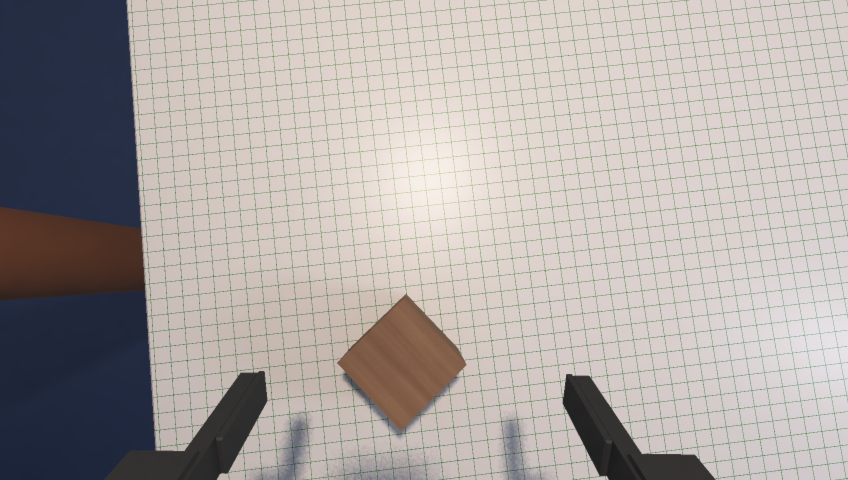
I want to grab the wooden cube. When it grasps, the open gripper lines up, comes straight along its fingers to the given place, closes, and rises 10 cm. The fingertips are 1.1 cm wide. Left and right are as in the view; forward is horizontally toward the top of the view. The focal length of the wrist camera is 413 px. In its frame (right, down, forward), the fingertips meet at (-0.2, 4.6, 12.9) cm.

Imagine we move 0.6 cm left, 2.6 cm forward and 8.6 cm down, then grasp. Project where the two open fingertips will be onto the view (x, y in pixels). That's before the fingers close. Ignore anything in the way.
(317, 289) and (494, 291)

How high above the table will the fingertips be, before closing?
3.4 cm

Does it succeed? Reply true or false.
false

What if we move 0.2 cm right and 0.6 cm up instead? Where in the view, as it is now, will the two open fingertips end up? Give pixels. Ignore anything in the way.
(266, 391) and (578, 394)

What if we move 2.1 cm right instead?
(333, 384) and (628, 387)
